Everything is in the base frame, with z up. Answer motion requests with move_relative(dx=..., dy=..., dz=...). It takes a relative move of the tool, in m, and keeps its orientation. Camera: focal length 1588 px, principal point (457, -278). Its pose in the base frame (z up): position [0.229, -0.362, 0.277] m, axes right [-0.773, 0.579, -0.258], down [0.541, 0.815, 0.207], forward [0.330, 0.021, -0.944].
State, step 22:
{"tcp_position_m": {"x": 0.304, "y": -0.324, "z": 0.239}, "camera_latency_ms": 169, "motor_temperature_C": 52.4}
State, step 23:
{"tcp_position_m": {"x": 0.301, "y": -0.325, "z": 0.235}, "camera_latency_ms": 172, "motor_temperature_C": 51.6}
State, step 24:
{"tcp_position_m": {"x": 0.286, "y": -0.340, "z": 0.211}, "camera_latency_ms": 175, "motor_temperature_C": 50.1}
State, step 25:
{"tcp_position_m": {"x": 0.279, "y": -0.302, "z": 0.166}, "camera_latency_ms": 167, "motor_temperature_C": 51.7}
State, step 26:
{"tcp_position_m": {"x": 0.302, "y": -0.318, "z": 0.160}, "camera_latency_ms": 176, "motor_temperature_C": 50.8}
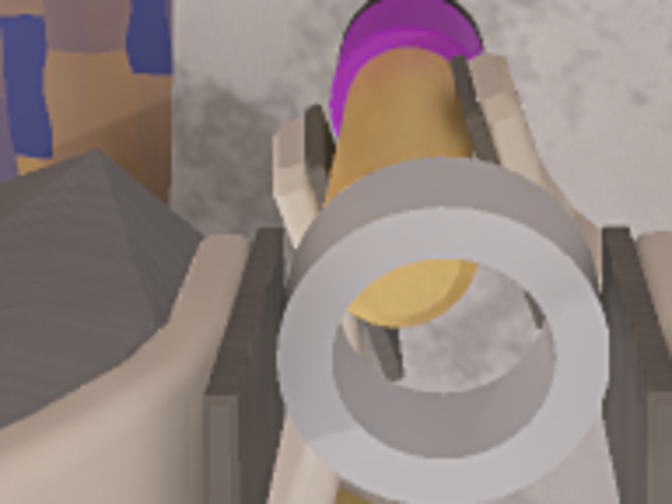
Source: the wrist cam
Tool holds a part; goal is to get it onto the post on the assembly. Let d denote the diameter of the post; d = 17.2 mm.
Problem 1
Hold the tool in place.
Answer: move_relative(dx=0.000, dy=0.000, dz=0.000)

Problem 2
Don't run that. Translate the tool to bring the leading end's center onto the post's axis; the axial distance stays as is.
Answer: move_relative(dx=0.008, dy=0.003, dz=0.002)

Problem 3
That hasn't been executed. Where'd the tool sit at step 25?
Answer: {"x": 0.279, "y": -0.302, "z": 0.166}

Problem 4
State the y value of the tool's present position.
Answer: -0.318
